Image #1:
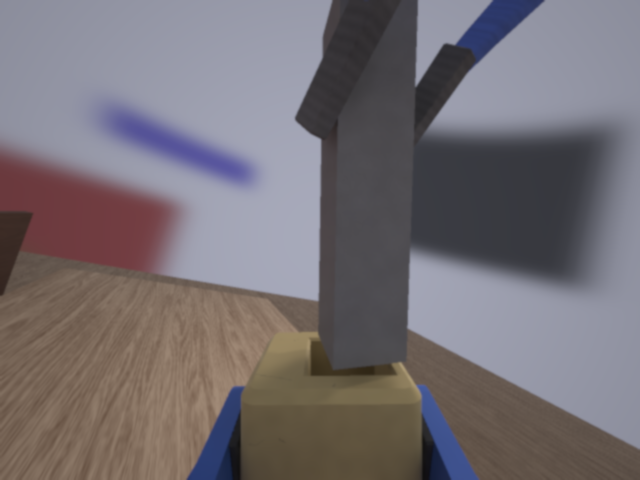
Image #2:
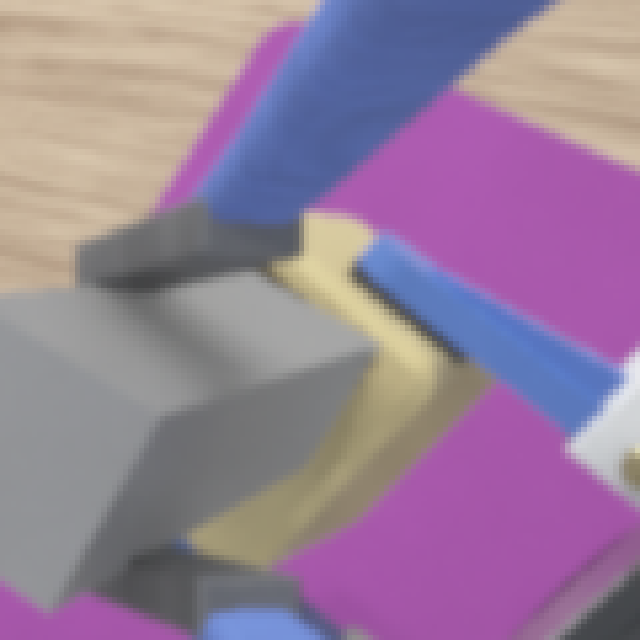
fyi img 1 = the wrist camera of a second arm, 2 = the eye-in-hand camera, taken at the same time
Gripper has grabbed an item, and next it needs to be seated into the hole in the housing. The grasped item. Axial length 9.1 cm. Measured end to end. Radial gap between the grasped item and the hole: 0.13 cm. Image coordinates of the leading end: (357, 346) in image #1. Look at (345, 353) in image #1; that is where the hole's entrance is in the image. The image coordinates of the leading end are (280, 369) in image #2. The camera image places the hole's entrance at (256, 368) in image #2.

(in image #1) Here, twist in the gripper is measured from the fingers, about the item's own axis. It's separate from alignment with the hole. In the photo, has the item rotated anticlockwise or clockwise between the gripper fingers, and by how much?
It has rotated 31° clockwise between the fingers.
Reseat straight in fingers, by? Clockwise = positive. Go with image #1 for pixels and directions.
-31°
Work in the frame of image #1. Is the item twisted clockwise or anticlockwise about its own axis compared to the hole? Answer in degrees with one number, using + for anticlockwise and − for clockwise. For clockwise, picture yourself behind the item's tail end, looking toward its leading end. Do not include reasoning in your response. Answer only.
12
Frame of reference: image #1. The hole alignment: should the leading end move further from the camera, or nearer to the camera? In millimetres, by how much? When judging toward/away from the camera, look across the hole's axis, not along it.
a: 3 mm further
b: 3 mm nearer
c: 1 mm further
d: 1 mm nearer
a
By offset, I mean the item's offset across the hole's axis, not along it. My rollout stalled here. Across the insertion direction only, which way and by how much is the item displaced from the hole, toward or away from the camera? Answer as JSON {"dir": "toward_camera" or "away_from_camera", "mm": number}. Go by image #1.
{"dir": "toward_camera", "mm": 3}
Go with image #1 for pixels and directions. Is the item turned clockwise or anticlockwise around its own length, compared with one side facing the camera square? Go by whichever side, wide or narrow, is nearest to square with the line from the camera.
Anticlockwise
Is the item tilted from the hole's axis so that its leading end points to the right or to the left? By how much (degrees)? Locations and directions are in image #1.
1° left
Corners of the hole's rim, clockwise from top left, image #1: (310, 338), (374, 338), (393, 373), (306, 374)
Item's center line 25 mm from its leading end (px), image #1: (359, 259)
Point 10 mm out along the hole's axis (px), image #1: (345, 319)
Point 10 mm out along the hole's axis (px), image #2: (232, 372)
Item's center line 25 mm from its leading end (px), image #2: (228, 385)
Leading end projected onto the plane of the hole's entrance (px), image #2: (288, 368)
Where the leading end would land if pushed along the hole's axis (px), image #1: (357, 358)
